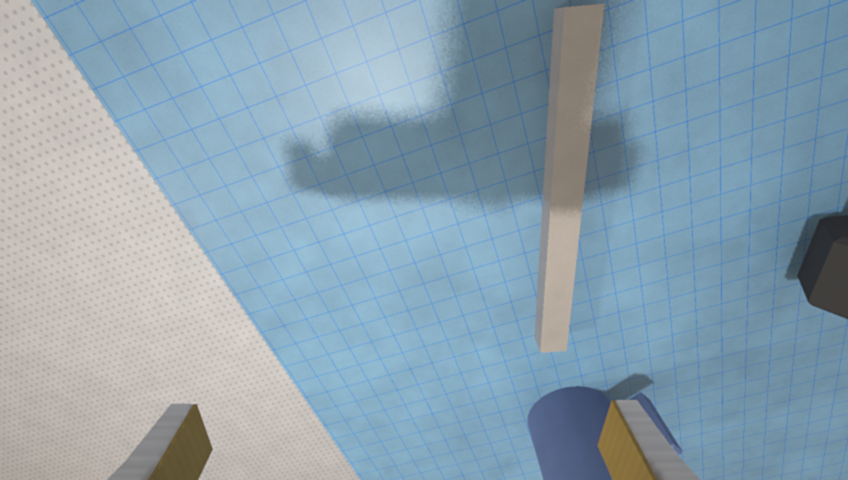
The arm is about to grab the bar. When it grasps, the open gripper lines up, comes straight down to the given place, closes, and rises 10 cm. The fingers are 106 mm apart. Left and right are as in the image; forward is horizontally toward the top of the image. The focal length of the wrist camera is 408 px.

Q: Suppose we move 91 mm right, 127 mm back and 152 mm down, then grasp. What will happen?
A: The fingers miss it, and close on air.

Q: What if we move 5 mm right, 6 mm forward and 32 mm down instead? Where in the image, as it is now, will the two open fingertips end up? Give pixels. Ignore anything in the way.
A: (260, 328) and (582, 326)

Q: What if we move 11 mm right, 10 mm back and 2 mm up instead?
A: (252, 457) and (640, 453)
